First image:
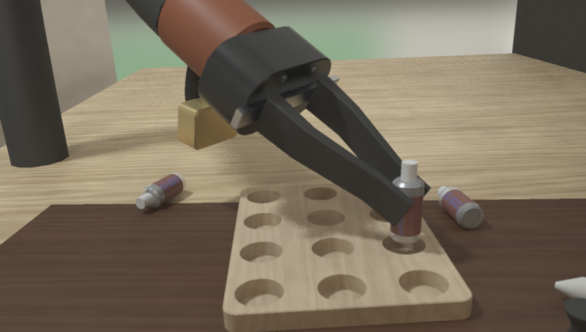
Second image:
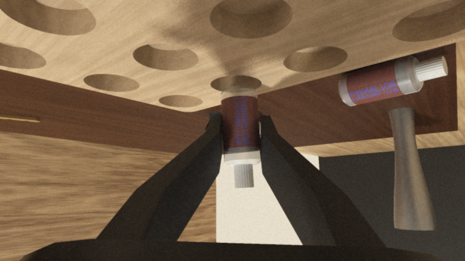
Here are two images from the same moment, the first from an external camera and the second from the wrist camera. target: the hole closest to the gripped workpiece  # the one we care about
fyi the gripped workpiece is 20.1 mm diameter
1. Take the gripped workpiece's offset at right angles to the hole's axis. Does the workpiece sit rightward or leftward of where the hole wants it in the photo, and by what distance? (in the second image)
Rightward, 1 mm

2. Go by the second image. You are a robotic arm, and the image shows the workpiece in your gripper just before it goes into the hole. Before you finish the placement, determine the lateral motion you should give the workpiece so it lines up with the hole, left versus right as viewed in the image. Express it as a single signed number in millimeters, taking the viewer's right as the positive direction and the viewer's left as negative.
-1 mm

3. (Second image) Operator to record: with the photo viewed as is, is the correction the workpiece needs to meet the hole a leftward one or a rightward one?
Leftward

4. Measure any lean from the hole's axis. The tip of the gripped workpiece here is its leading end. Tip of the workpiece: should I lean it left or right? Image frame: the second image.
Right.
